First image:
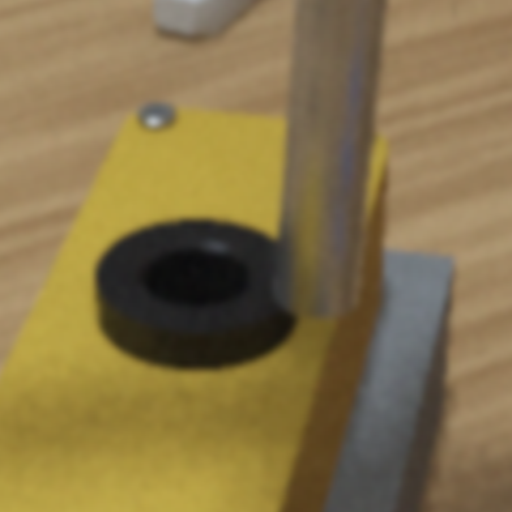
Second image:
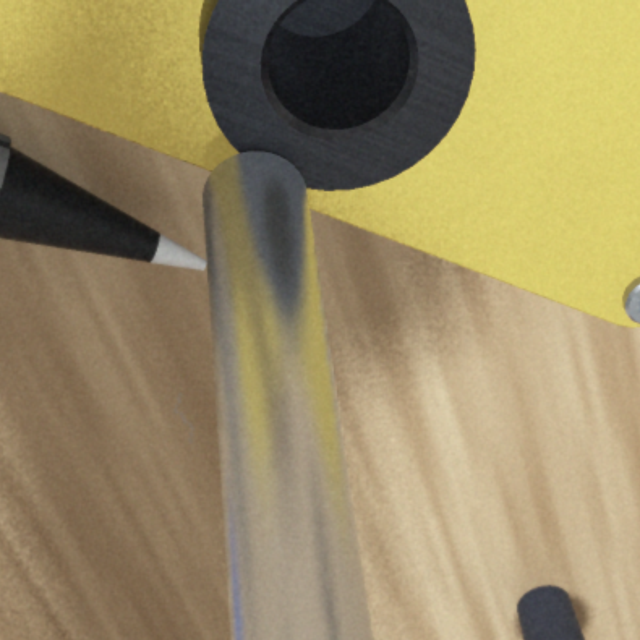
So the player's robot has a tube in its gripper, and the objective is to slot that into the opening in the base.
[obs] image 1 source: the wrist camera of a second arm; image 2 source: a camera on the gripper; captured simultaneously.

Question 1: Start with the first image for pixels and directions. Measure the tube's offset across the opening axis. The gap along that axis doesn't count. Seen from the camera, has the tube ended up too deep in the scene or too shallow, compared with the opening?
Too shallow
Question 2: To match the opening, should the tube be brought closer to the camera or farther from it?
Farther
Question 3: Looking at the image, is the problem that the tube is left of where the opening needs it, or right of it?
It's right of it.
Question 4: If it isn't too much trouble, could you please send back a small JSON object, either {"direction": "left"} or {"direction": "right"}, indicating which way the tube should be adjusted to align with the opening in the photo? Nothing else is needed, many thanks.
{"direction": "left"}
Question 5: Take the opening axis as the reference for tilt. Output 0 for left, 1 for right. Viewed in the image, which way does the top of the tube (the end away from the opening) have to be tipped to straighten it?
0
